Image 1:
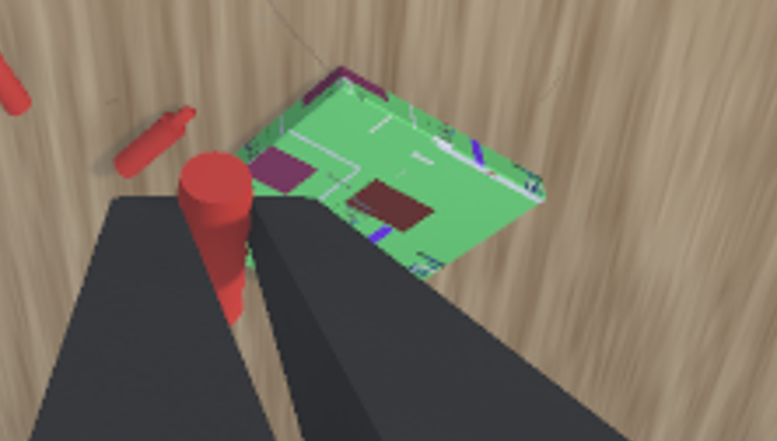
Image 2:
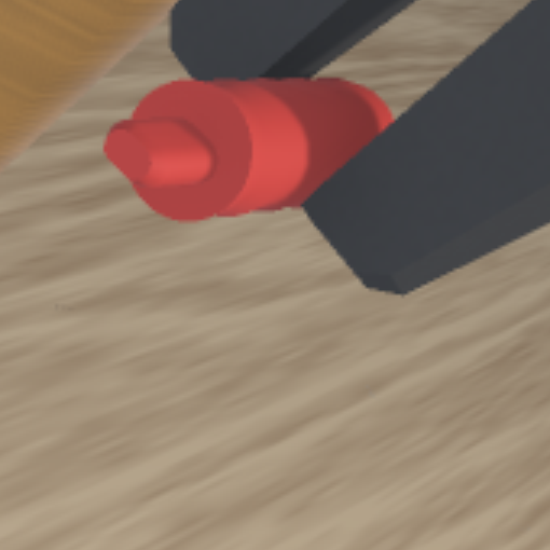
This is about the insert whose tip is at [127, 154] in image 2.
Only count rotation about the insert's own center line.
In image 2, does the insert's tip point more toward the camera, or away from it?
Toward
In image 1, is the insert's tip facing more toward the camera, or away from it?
Away
